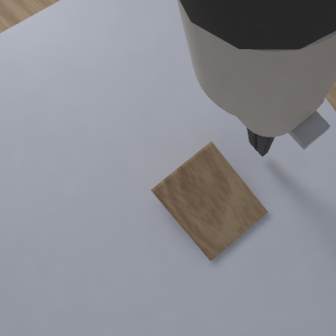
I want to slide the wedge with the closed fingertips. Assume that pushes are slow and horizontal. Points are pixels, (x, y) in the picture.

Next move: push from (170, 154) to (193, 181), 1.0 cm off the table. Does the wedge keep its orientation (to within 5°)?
Yes
